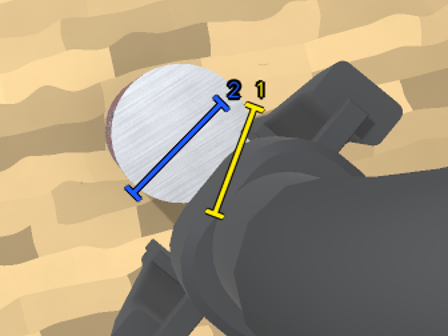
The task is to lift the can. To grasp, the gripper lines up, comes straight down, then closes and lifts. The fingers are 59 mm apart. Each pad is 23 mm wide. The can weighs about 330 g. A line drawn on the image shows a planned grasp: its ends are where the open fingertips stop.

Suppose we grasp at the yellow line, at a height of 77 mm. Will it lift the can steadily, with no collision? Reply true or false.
false
